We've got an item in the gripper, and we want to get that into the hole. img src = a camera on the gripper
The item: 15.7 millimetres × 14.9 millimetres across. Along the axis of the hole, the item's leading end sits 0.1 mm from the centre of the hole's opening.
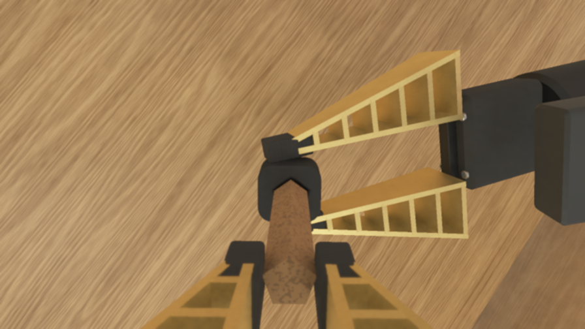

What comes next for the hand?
It's lined up and straight, so push it straight in.

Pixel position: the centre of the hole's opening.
(291, 195)

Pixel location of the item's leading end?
(290, 196)

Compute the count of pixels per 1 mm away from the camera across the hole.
2.0

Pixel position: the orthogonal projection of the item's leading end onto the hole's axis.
(291, 195)

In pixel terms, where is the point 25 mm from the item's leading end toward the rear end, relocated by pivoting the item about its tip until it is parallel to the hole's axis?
(290, 214)

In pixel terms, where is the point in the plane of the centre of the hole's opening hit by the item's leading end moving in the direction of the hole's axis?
(290, 196)
